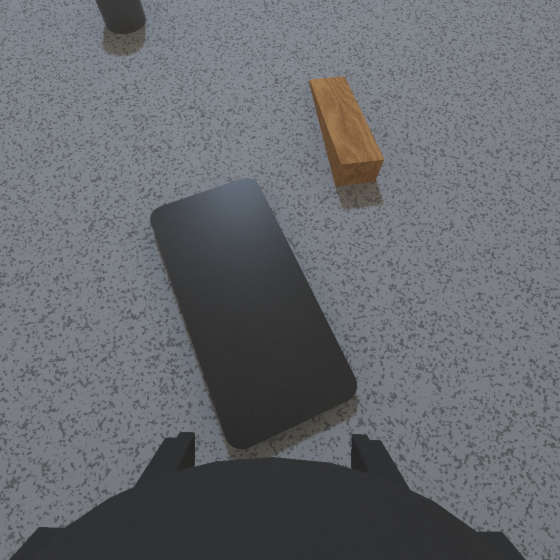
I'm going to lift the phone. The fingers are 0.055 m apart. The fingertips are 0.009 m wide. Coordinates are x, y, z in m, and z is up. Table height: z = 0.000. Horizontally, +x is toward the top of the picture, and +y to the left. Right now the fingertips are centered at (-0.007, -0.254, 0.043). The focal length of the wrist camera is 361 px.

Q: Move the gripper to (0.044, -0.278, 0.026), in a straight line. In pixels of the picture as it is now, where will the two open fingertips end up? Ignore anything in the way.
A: (266, 322) and (388, 324)

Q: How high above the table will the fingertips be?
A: 0.026 m

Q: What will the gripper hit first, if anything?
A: Nothing

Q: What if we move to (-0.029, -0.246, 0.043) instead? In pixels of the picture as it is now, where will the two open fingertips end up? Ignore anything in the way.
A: (165, 524) and (332, 525)

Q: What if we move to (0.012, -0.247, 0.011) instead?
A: (197, 399) and (319, 401)
